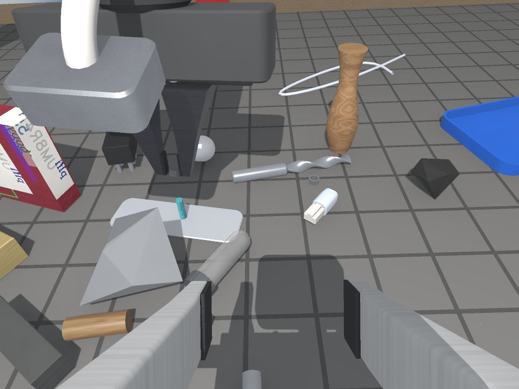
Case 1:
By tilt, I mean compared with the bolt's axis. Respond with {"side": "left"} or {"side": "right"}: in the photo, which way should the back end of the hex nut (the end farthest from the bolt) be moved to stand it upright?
{"side": "left"}
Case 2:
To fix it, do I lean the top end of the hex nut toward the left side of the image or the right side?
Left side
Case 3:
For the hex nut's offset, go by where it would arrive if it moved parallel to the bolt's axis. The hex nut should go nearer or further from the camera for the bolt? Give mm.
Nearer, 3.9 mm.
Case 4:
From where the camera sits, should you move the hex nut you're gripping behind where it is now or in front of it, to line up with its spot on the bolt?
In front
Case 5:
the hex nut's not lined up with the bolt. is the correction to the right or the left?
to the left
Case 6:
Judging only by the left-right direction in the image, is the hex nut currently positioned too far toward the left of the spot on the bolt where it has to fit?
No
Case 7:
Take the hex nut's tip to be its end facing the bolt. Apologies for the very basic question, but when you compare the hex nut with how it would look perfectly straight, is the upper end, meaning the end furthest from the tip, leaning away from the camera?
Yes
